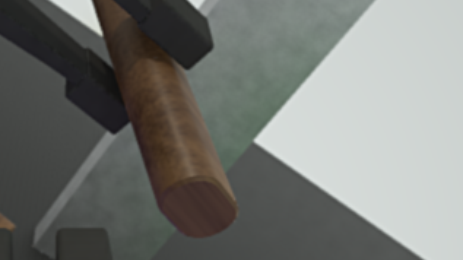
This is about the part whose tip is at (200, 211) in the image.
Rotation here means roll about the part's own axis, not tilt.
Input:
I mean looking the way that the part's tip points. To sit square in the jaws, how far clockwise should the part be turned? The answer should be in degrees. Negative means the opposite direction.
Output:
14

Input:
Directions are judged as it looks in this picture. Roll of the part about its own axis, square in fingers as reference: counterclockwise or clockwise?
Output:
Clockwise
